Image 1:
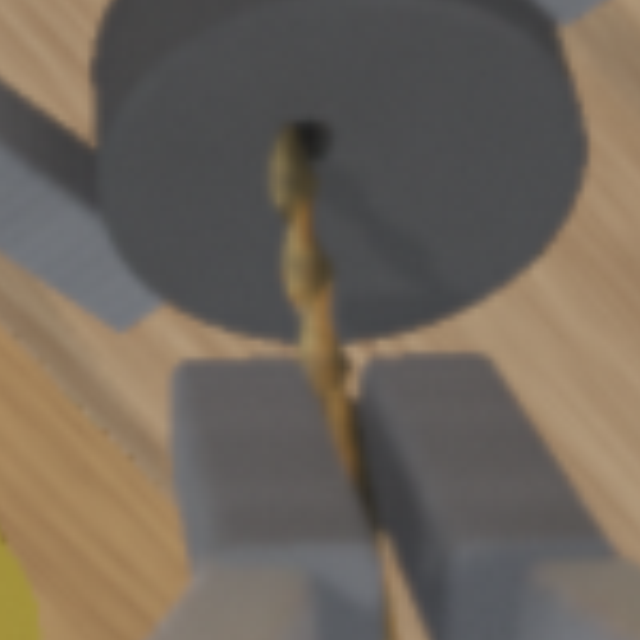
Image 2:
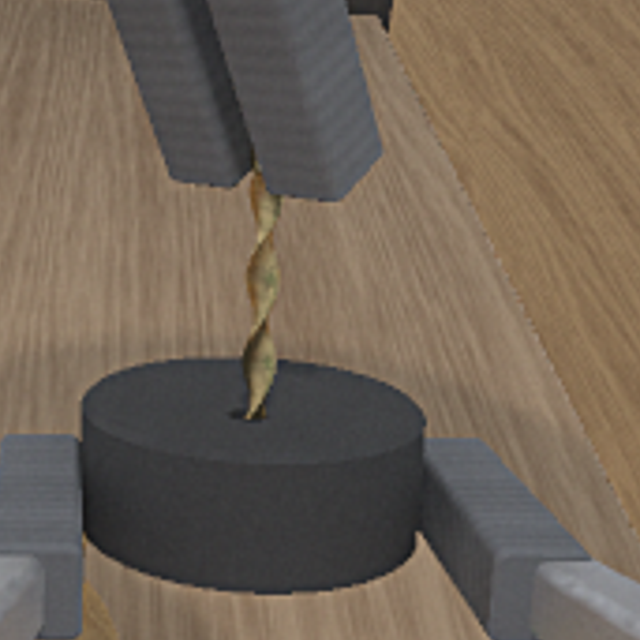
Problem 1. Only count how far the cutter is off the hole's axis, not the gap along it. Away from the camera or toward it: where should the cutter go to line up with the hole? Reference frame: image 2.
Away from it

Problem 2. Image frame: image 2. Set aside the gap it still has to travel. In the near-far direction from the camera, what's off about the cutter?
It's too near the camera.

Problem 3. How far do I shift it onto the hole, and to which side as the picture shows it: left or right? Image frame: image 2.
1.0 mm to the left

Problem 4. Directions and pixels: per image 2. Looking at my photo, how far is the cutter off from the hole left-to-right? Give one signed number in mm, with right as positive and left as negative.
+1.0 mm
